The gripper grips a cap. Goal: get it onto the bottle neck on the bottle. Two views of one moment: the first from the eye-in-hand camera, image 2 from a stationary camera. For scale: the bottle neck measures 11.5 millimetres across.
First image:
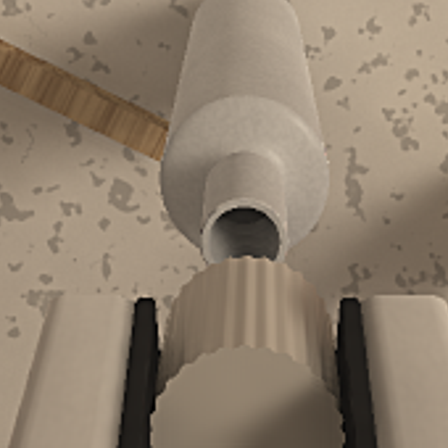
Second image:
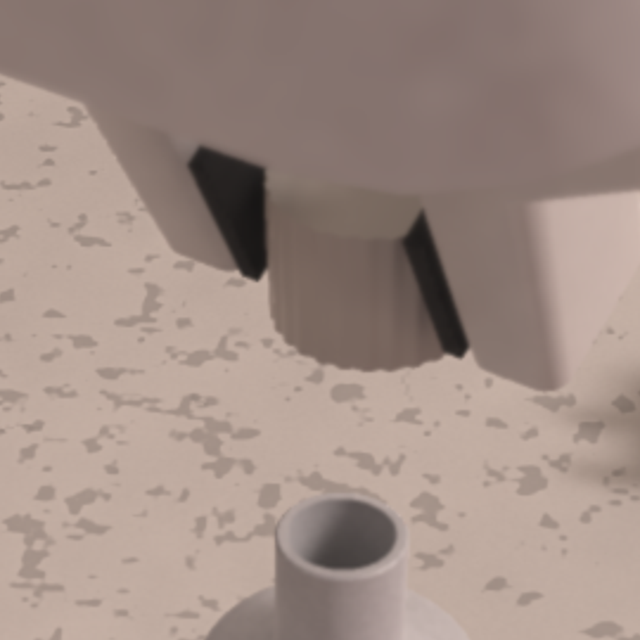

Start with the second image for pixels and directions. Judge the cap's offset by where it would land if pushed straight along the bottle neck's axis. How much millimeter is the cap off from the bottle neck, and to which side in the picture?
2.2 mm to the right
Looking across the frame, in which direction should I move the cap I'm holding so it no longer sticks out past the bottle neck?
To the left.
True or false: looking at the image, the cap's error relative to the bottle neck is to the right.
True
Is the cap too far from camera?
Yes
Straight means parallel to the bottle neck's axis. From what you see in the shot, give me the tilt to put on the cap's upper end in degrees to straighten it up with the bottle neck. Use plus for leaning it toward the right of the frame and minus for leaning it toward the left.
1.9°
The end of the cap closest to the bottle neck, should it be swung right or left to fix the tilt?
It should be swung left.
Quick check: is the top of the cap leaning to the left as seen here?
Yes.
